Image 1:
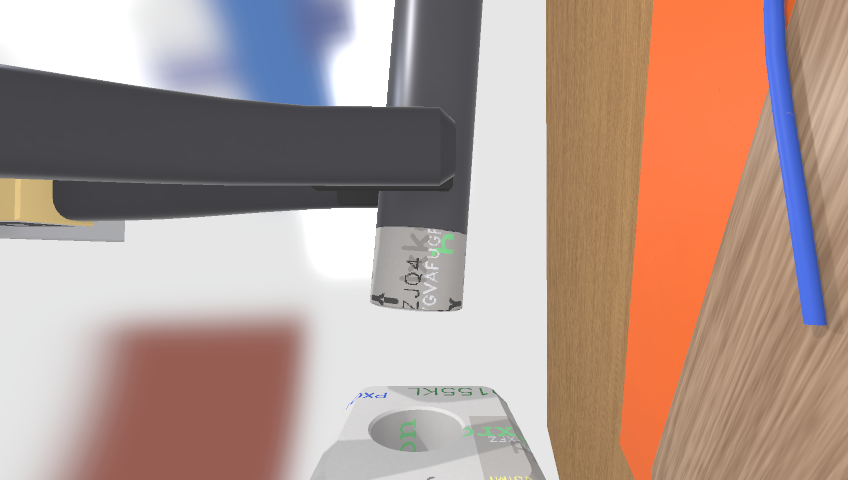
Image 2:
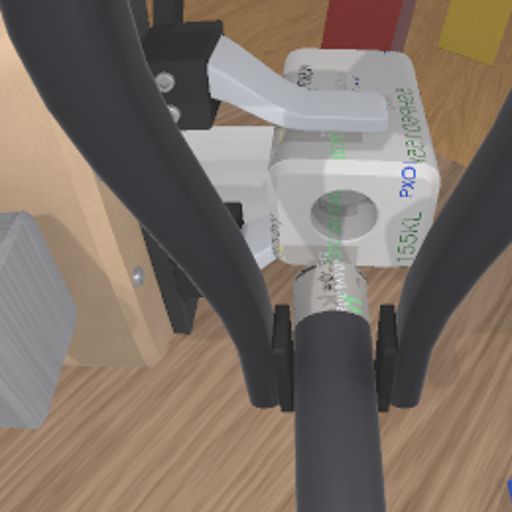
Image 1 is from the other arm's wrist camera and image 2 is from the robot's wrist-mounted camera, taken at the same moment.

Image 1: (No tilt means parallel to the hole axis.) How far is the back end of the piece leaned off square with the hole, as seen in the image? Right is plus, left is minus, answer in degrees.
4°
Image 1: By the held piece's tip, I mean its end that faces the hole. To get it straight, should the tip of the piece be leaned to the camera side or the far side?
Lean it 2° to the far side.
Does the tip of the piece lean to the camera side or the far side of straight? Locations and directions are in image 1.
It leans to the camera side, by 2°.
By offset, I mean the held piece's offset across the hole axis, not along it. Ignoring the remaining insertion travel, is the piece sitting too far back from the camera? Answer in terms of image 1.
No.
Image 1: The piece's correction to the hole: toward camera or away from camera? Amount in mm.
Away from camera, 3.0 mm.
